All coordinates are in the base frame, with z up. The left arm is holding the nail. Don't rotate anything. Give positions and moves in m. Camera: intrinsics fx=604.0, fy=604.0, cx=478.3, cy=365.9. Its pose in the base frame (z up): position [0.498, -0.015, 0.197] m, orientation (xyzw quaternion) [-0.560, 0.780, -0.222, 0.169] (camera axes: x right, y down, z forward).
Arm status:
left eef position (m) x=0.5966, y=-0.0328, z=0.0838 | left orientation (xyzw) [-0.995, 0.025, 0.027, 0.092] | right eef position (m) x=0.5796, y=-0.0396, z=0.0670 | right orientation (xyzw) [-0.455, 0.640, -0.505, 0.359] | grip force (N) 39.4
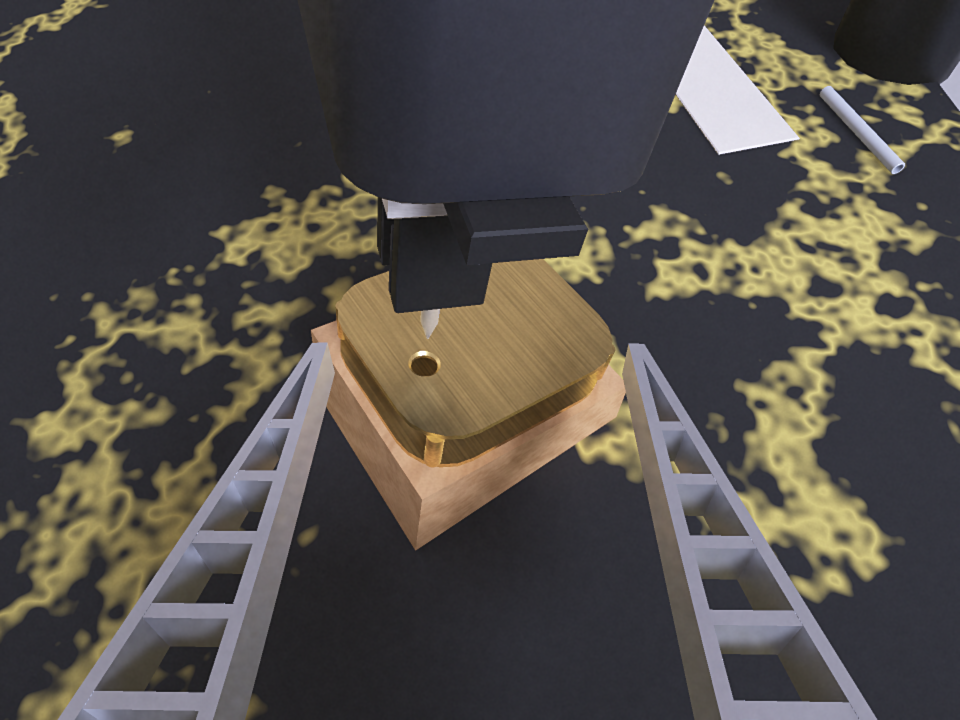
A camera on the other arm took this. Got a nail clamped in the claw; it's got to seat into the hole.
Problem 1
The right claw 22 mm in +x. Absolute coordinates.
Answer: x=0.6016, y=-0.0396, z=0.0670
